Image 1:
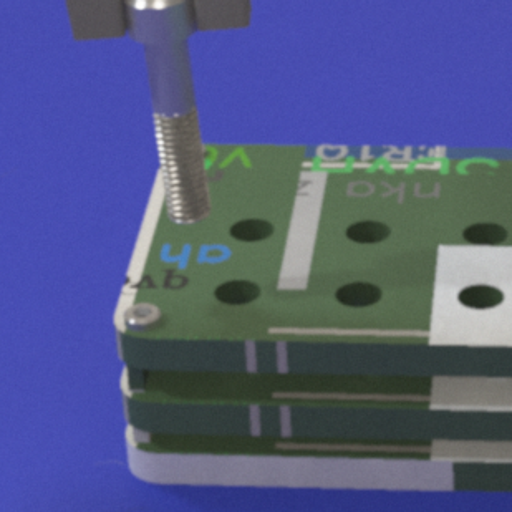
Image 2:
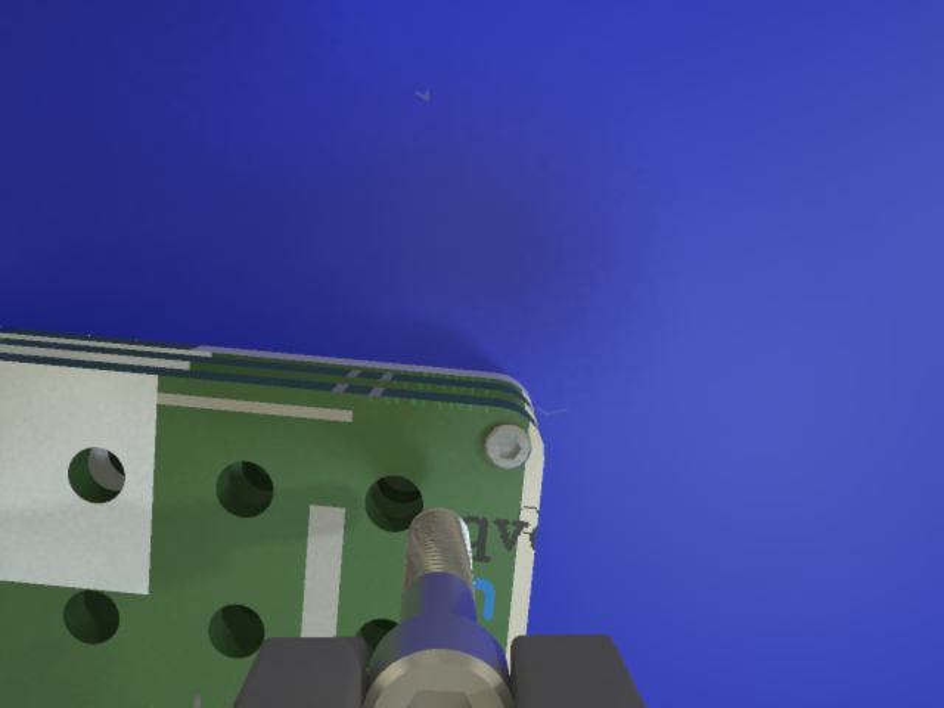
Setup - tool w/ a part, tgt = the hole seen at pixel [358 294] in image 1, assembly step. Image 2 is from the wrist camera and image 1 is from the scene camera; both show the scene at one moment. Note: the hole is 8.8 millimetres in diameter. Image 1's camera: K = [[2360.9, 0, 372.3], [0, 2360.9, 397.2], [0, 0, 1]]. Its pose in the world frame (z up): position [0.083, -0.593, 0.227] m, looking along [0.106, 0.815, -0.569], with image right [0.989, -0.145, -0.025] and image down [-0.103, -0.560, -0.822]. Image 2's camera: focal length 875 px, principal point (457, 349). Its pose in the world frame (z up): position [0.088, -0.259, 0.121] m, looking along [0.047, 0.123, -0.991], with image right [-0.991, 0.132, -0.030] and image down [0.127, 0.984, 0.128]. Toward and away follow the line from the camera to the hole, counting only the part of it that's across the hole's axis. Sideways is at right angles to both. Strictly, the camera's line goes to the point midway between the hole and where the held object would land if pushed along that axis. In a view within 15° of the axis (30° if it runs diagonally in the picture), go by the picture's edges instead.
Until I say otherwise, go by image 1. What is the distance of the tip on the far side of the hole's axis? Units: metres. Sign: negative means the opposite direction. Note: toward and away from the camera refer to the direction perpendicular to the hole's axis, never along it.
+0.0020
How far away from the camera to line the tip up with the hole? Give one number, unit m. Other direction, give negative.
-0.0020
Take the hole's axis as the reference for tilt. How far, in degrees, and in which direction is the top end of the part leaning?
3° to the left
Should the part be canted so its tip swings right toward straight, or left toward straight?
Left
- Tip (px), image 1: (189, 213)
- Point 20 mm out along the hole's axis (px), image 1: (355, 200)
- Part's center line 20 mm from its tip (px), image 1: (175, 115)
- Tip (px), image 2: (438, 535)
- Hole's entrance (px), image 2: (244, 489)
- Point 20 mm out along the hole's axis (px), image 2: (202, 534)
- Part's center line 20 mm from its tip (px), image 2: (438, 600)
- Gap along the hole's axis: 0.0179 m
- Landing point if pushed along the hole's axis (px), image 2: (444, 495)
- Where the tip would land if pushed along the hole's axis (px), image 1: (196, 297)
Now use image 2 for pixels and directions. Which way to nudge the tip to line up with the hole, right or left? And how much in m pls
Left, 0.0266 m
